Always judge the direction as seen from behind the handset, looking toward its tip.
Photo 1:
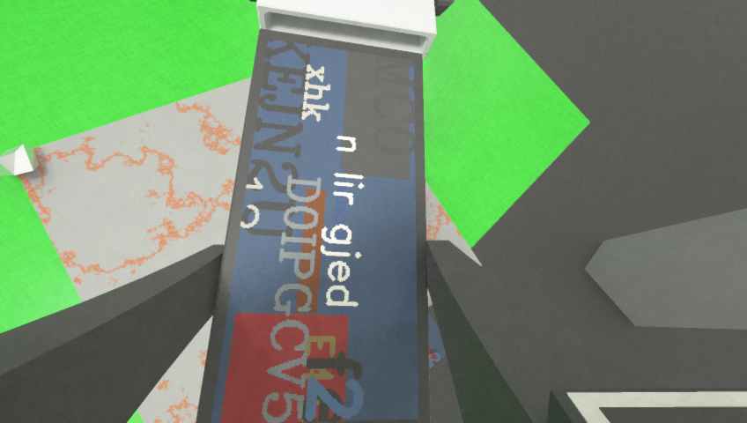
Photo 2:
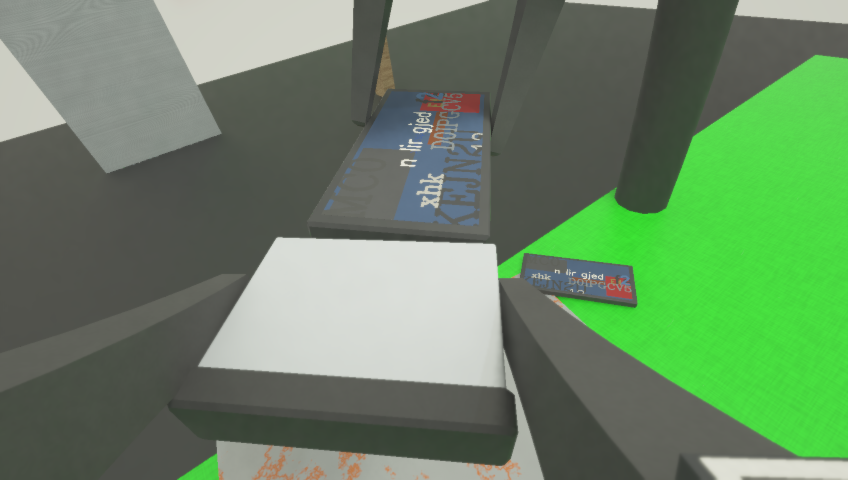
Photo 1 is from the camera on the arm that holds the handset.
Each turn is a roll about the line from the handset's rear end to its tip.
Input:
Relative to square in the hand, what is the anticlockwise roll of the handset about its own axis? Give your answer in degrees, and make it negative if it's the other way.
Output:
-12
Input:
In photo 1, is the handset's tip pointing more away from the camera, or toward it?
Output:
away
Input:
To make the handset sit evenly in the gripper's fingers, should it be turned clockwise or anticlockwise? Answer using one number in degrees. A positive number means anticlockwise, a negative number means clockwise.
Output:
12
